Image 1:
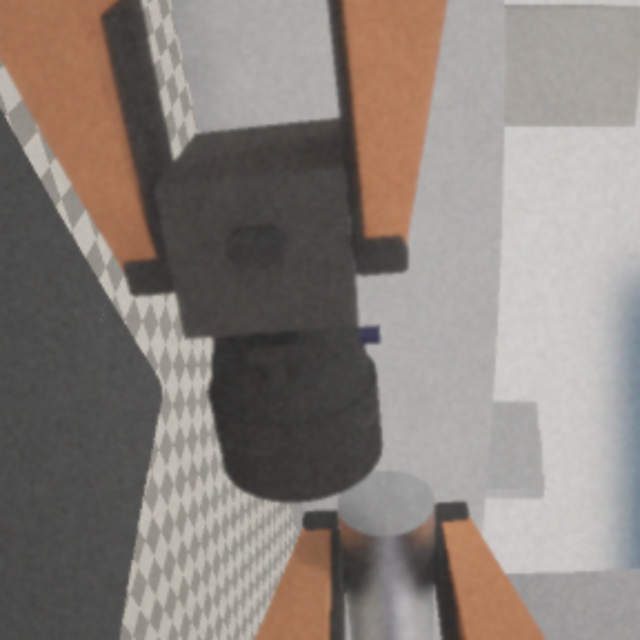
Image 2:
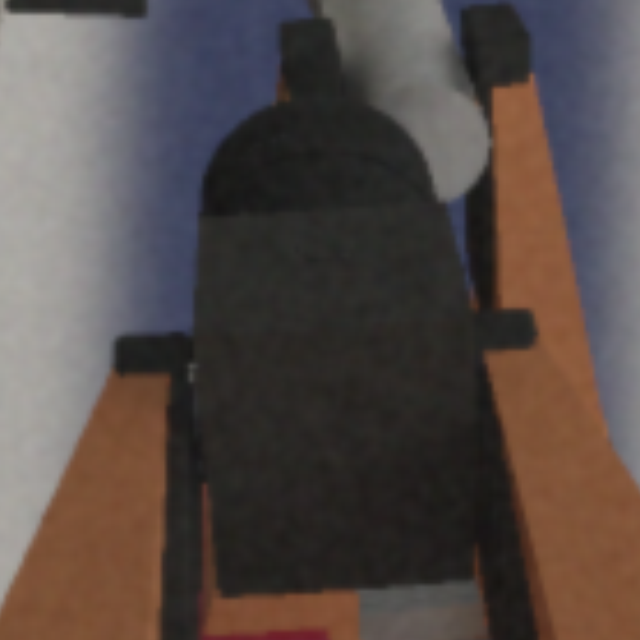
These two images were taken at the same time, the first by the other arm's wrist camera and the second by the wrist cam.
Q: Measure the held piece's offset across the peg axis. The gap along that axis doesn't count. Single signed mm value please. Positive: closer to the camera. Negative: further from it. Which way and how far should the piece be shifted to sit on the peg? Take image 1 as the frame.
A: 0.9
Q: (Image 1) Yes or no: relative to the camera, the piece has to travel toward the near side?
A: Yes
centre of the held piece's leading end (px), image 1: [302, 452]
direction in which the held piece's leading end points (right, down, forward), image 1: [0.10, 0.89, 0.45]
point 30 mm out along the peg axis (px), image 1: [377, 340]
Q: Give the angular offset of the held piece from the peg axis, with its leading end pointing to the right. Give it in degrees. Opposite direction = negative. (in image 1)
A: 1
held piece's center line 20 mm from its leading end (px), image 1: [285, 337]
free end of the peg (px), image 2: [420, 147]
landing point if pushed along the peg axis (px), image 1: [309, 504]
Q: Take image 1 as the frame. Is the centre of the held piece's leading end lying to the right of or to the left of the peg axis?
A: left
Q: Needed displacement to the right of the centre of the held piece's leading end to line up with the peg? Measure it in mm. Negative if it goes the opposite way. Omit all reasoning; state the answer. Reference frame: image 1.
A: 12.3
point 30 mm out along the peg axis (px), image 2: [459, 287]
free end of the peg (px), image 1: [385, 501]
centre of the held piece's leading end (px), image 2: [317, 201]
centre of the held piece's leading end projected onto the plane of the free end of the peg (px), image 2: [310, 154]
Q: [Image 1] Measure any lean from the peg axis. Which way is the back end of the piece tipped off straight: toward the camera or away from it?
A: The back end is tipped away from the camera.
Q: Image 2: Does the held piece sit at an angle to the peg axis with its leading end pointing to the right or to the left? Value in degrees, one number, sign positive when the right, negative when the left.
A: 1
